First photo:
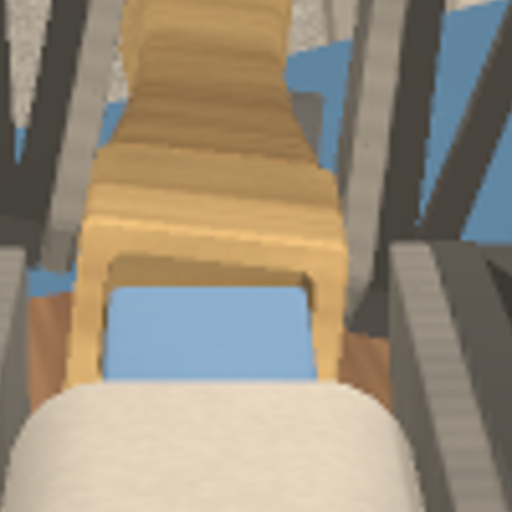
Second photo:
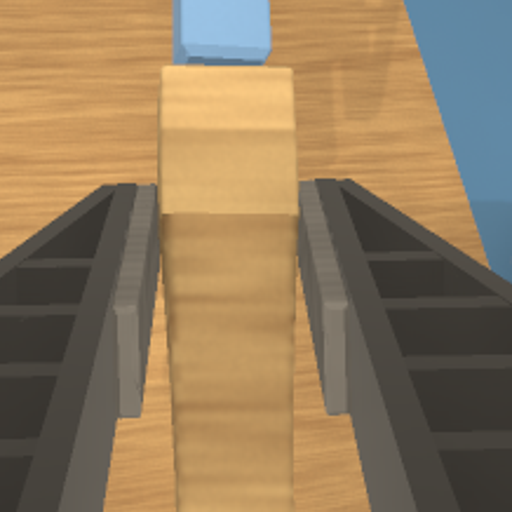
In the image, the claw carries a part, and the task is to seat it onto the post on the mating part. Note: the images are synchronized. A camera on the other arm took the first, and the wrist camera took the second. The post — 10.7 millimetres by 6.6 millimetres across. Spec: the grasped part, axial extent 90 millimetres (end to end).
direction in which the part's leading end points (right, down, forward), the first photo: [-0.04, 0.02, -1.00]

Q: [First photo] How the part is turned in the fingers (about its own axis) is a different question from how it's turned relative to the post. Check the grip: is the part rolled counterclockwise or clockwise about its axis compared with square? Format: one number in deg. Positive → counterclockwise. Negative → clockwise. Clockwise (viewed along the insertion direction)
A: -5
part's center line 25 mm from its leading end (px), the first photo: [206, 210]
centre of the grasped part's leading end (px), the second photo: [223, 82]

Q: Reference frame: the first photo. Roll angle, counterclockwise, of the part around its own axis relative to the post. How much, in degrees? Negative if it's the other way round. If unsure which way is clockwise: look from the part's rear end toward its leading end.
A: 7
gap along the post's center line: 2 mm
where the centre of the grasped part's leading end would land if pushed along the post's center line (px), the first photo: [206, 340]
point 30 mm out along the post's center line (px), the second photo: [230, 333]

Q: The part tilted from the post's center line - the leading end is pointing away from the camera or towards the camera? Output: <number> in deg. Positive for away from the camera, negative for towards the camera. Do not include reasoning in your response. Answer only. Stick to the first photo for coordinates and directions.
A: 0

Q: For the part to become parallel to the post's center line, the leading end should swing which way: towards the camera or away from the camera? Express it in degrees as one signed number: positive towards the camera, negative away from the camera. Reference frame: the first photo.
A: 0
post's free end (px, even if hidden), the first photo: [208, 341]
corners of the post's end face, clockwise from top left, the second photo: [187, 54], [265, 59], [255, 76], [179, 71]
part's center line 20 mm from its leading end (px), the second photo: [227, 257]
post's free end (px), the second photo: [222, 65]

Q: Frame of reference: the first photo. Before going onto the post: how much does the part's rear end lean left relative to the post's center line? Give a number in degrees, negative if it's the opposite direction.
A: 0
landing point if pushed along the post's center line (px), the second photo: [223, 65]
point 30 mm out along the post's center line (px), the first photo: [205, 199]
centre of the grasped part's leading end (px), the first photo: [206, 328]

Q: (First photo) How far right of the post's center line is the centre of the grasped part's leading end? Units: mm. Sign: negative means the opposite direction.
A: 0

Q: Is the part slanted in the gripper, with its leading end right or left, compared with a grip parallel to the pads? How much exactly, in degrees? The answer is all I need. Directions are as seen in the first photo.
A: 0°

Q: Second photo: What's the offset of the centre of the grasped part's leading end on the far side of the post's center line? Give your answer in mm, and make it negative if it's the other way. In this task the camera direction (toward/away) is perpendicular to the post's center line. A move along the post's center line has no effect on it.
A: 0
